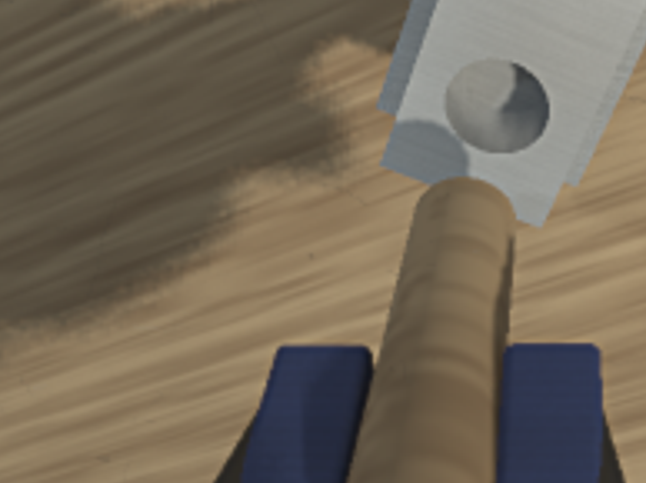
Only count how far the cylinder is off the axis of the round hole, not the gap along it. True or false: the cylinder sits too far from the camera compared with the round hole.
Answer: True

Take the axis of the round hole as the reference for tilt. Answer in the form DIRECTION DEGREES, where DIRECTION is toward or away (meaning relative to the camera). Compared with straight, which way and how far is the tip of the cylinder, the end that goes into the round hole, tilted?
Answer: away 2

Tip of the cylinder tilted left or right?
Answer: Left
